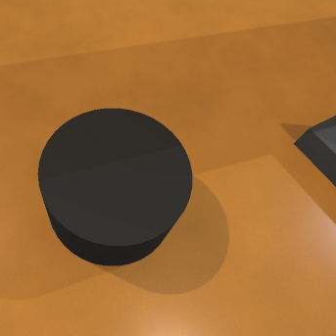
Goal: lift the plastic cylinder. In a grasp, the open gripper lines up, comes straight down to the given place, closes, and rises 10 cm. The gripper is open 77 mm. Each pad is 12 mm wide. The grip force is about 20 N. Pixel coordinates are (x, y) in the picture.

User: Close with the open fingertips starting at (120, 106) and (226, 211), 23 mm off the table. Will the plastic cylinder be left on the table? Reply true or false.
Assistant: true
